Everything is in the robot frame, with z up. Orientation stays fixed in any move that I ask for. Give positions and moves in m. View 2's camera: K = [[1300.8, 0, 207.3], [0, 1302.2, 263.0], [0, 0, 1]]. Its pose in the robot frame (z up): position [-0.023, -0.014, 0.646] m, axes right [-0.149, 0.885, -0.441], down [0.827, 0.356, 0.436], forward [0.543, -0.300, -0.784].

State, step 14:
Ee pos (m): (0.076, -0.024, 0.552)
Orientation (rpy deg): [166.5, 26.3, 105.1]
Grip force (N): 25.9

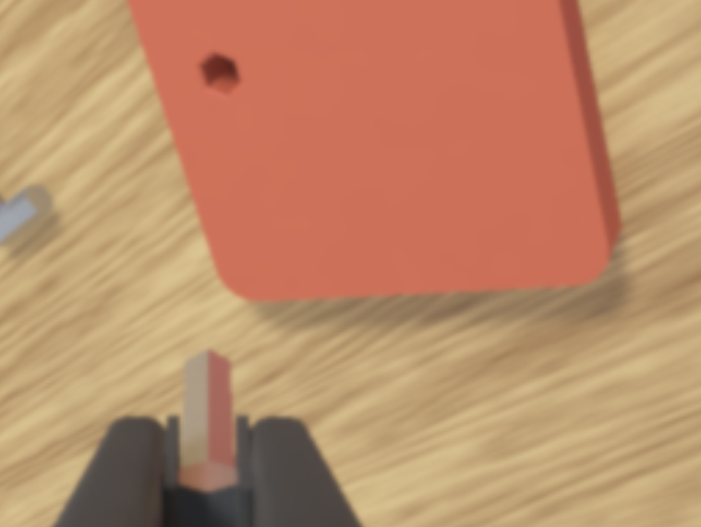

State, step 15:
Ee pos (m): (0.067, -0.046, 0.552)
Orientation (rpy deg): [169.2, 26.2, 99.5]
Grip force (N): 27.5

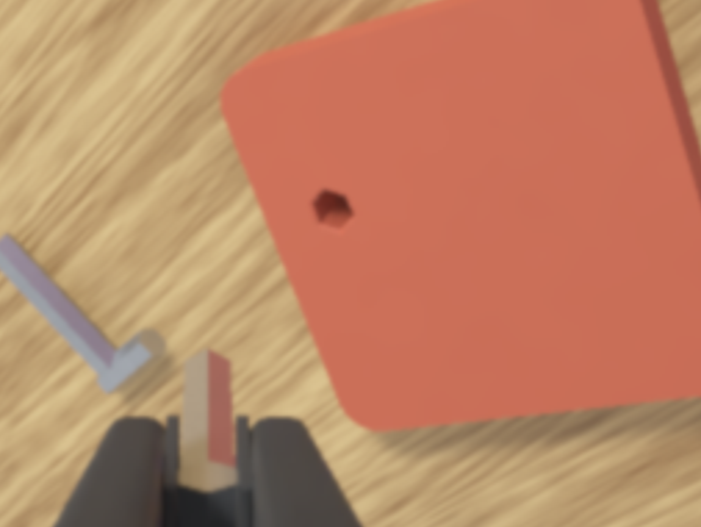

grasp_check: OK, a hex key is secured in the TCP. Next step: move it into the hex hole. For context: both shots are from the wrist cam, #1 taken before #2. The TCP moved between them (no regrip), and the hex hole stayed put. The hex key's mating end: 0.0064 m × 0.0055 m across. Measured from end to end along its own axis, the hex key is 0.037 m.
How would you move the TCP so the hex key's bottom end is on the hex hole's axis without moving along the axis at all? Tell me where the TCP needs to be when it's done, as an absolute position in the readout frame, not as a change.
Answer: (0.069, -0.049, 0.552)
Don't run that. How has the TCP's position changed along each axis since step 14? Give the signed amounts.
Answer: (-0.009, -0.022, 0.000)
